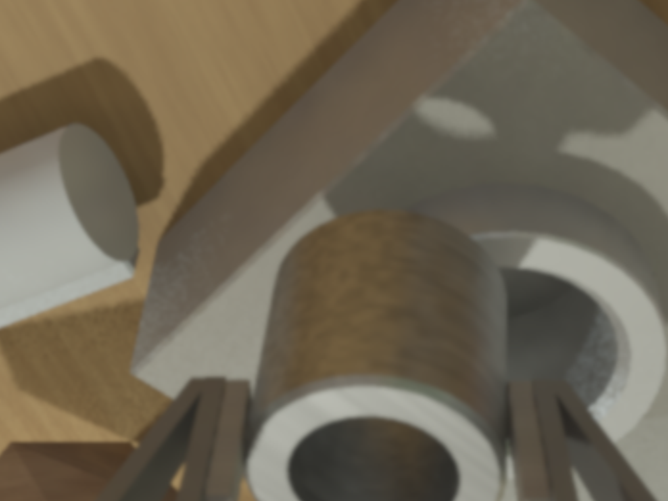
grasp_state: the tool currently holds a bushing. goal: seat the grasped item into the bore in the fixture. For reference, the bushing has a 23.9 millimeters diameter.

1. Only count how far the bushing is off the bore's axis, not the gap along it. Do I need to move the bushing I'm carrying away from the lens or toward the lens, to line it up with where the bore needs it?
I need to move it away from the lens.
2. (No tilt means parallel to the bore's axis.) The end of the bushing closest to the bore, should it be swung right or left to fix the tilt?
It should be swung left.
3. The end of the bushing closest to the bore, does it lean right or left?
It leans right.
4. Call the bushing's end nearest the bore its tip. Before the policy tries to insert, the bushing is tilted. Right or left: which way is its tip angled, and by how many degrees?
Right, 4 degrees
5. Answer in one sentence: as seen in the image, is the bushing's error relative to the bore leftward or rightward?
Its error is leftward.
